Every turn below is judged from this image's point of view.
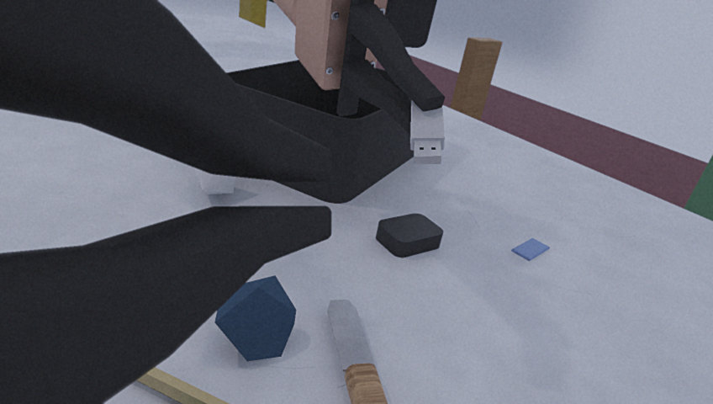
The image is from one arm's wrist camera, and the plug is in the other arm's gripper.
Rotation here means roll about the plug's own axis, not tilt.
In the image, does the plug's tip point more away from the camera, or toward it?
Toward
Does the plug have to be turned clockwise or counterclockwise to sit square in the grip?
Clockwise
